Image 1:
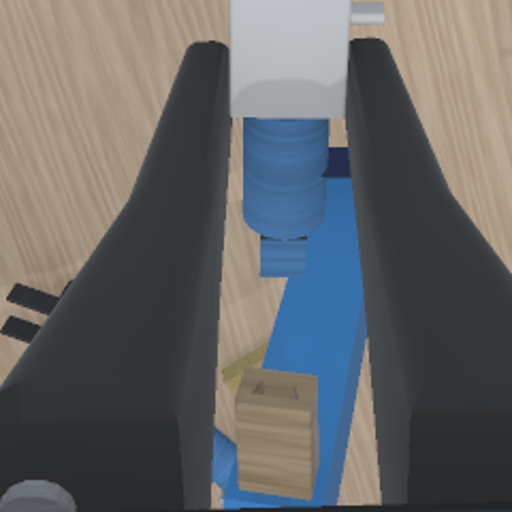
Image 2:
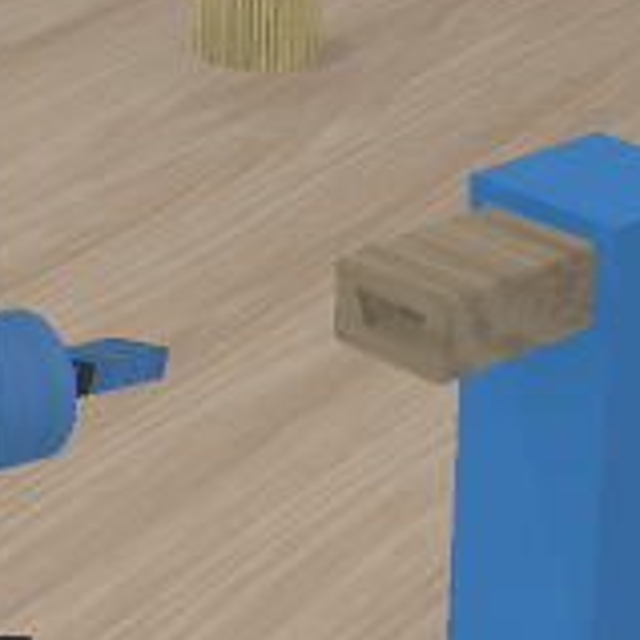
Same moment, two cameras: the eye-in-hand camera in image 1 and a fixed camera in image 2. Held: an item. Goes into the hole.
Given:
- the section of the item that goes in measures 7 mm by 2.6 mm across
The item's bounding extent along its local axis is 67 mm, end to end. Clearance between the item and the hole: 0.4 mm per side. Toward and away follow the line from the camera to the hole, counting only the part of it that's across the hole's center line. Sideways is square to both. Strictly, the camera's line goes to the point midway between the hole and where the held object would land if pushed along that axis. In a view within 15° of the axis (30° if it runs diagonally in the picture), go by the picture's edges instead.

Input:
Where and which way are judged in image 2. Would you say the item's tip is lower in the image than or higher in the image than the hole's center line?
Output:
Higher
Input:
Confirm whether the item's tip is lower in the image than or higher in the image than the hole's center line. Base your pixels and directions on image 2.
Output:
Higher
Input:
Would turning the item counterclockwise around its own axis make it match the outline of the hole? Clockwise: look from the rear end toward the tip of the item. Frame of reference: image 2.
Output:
No
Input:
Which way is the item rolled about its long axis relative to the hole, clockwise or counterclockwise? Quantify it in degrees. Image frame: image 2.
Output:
12° counterclockwise
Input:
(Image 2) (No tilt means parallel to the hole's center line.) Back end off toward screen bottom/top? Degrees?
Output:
Toward screen top, 6°
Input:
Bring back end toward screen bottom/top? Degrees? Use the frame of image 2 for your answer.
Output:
Toward screen bottom, 6°
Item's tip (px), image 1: (282, 271)
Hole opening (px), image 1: (276, 388)
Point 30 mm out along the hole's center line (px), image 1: (272, 240)
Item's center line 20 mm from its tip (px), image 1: (285, 168)
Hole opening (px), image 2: (389, 319)
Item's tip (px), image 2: (143, 358)
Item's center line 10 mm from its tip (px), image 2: (45, 379)
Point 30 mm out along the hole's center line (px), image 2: (130, 415)
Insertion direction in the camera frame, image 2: [0.74, -0.12, 0.66]
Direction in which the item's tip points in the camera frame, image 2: [0.77, -0.03, 0.64]
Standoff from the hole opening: 26.8 mm
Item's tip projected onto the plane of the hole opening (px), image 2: (373, 276)
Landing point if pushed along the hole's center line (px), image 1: (285, 404)
